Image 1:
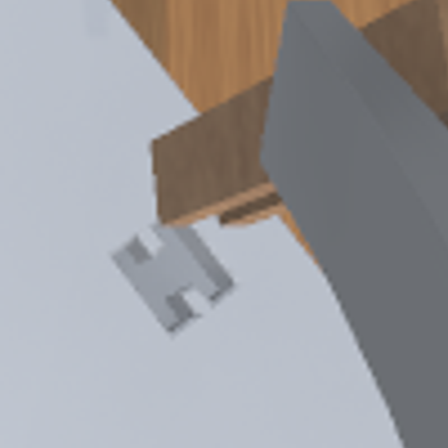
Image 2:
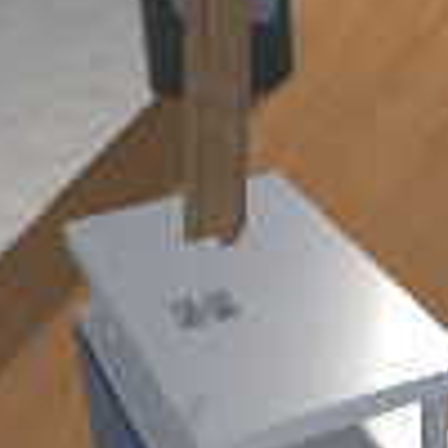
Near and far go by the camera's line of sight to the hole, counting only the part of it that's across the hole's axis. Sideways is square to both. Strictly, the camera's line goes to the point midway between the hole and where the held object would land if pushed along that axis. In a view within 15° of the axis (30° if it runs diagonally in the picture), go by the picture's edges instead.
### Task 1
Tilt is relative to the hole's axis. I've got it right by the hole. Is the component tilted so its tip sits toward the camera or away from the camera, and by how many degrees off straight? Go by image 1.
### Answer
Tip away from the camera, 6°
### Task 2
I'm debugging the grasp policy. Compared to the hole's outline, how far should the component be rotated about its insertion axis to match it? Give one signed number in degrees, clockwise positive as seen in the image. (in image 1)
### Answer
-33°
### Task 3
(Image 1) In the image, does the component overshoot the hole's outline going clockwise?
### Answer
Yes.
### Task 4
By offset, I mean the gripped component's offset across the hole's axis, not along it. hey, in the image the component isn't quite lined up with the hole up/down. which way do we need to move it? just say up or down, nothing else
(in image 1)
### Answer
down
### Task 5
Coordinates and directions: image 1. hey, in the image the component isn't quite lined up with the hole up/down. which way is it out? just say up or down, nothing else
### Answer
up
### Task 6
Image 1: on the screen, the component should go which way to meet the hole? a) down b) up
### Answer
a
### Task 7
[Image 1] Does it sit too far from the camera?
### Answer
No.
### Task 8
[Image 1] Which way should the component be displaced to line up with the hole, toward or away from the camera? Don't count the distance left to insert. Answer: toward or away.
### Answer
away
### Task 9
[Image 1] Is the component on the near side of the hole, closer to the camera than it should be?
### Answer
Yes
